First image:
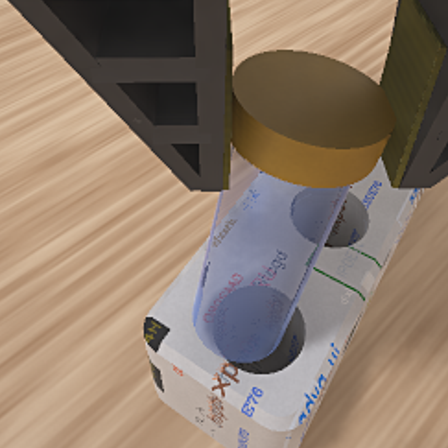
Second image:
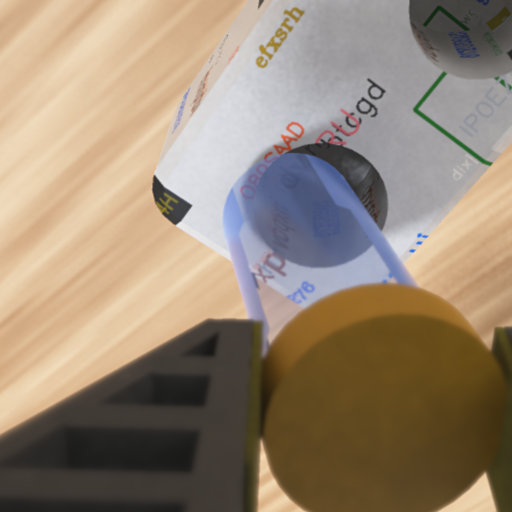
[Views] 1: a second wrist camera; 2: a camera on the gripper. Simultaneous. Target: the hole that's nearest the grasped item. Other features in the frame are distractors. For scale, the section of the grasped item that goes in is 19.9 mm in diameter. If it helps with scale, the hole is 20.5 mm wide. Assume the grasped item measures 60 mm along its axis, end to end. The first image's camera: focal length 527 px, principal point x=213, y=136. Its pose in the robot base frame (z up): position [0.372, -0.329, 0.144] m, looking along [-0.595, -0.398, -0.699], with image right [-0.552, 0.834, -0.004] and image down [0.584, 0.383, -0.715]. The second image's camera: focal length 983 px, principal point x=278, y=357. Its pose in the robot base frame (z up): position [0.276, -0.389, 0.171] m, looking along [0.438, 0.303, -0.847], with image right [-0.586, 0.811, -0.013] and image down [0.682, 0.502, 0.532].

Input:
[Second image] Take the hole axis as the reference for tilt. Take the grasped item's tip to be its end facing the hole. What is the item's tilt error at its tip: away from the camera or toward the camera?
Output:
The tip is off by 4° away from the camera.

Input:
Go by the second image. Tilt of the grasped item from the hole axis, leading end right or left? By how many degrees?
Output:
Left, 9°

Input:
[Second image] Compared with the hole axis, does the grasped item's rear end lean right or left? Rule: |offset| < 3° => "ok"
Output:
Right

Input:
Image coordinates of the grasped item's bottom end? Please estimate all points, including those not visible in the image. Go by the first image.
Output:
x=237, y=319

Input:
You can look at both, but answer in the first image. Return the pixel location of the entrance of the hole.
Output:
x=258, y=327

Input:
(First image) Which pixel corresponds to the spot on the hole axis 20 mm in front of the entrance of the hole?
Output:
x=264, y=279

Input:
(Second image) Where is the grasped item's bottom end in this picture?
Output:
x=288, y=216

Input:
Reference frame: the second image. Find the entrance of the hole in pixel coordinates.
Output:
x=320, y=207

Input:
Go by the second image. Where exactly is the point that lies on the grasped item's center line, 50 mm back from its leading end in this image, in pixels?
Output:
x=364, y=377

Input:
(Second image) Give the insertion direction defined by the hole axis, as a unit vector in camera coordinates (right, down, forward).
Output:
[0.01, -0.53, 0.85]

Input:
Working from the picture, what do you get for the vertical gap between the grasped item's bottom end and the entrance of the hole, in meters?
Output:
0.004 m

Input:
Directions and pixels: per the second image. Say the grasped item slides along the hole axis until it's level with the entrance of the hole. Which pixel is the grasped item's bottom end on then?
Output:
x=288, y=207

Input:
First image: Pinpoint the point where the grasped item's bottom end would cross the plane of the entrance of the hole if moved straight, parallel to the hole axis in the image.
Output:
x=237, y=327
